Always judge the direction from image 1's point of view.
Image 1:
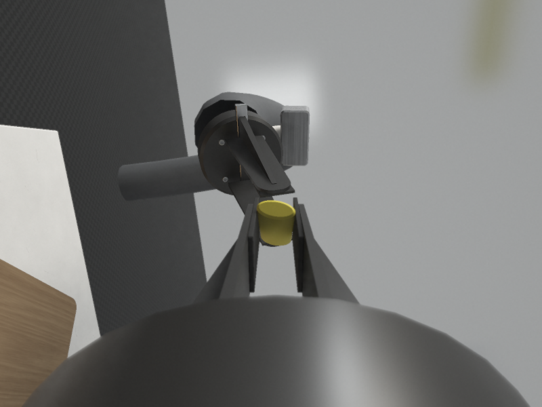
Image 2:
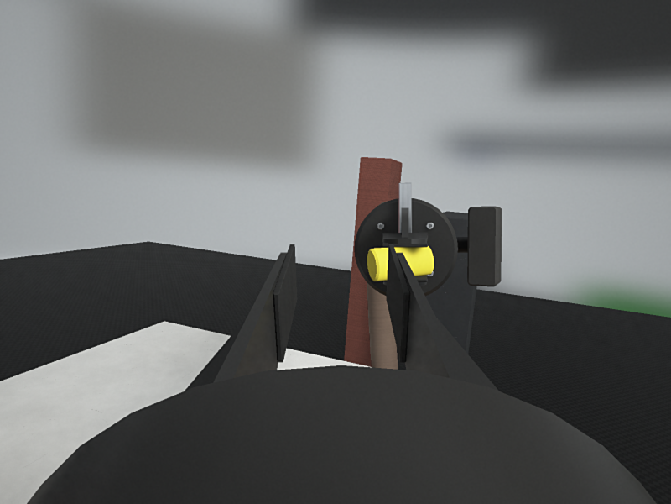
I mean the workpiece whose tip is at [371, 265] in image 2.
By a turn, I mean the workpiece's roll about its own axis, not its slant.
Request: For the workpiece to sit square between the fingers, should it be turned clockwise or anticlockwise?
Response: anticlockwise
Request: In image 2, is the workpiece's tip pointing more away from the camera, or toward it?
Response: toward
